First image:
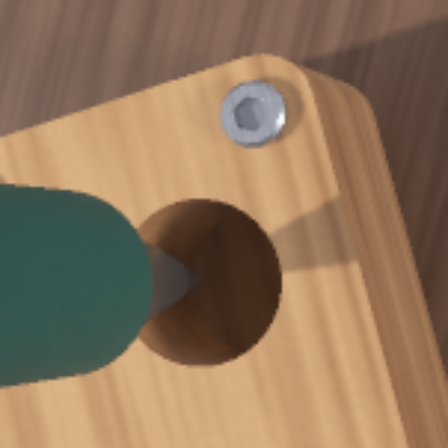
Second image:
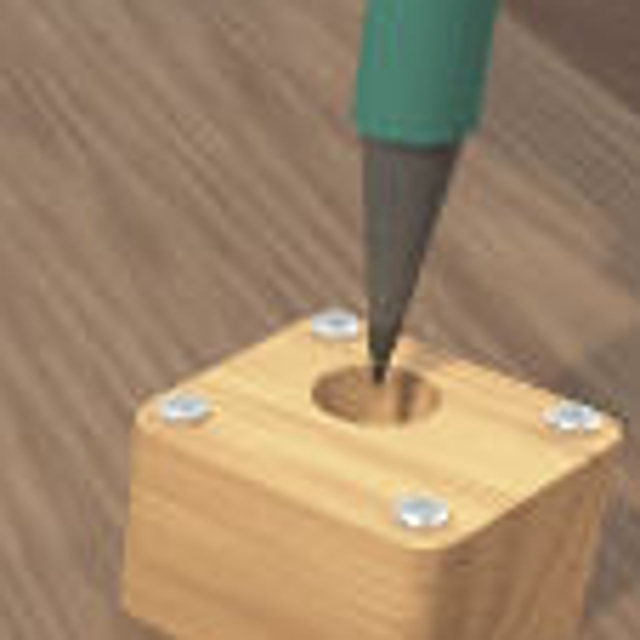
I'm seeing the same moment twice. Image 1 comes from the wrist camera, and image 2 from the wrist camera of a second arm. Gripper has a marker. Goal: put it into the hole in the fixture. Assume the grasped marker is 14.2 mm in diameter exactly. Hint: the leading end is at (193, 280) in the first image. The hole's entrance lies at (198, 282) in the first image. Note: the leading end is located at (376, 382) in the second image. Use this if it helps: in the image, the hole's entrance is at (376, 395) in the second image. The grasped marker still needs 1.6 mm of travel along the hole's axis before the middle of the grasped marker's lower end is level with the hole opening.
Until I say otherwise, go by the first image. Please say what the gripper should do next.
It's lined up and straight, so push it straight in.
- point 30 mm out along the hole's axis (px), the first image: (82, 287)
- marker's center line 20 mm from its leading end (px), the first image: (119, 282)
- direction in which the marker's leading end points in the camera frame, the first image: [0.46, -0.01, 0.89]
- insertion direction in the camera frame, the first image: [0.46, -0.01, 0.89]
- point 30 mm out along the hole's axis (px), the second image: (411, 155)
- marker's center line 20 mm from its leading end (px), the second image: (399, 225)
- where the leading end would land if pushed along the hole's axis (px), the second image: (374, 394)
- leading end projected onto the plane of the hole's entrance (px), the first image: (198, 279)
